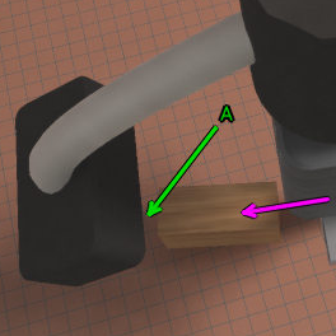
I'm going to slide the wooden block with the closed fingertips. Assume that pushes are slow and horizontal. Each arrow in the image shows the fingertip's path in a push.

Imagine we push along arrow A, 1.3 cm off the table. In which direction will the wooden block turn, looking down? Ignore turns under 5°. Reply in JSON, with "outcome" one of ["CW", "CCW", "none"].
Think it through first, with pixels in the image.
The push goes from (215, 127) to (149, 213).
In the image, it goes mostly down.
The center of mass is at (221, 215).
The push's line passes left of the center of mass.
Pushing down, left of the center of mass, turns it counterclockwise.
Answer: {"outcome": "CCW"}
